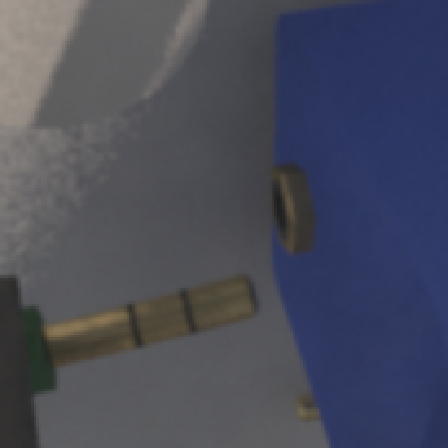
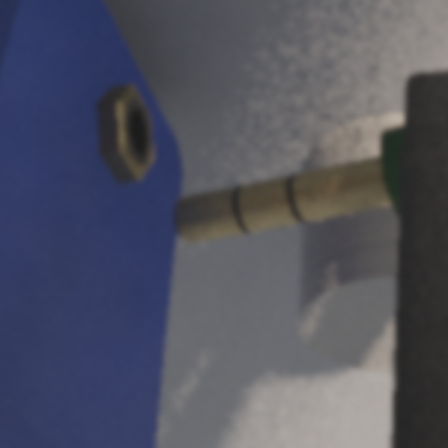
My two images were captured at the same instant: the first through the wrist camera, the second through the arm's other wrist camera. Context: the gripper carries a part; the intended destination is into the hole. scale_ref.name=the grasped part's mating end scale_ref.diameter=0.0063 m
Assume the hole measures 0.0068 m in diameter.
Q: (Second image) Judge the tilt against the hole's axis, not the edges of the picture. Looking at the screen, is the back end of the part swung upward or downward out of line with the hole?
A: upward
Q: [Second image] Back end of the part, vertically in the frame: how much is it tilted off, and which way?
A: 5°, up
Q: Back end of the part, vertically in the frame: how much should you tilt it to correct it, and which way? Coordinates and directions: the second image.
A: 5°, down
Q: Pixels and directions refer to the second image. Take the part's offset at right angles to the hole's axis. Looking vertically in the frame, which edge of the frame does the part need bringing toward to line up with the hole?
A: The top edge
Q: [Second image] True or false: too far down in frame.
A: True
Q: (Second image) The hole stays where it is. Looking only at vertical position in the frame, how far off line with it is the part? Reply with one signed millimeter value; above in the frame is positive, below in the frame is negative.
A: -12.8 mm
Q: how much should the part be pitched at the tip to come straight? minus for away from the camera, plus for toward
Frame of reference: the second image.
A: +6°
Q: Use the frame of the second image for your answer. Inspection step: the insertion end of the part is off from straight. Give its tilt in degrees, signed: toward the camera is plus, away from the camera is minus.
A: -6°
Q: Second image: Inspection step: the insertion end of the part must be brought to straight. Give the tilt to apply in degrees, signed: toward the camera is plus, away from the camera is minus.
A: 6°
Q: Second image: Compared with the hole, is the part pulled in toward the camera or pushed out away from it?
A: Pulled in
